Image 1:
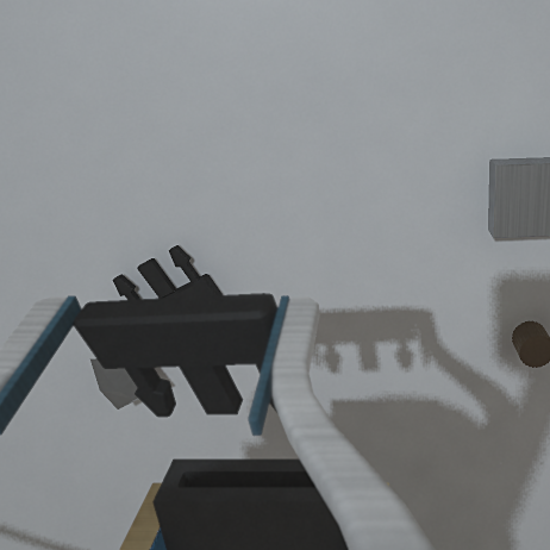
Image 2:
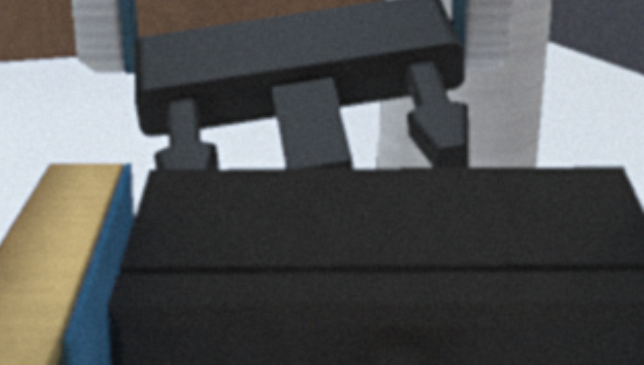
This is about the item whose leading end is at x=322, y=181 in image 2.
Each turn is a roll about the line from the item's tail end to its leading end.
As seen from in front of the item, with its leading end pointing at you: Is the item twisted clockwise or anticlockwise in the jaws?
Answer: Anticlockwise

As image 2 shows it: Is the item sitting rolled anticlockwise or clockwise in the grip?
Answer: Anticlockwise

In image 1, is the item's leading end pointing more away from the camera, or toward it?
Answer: Away
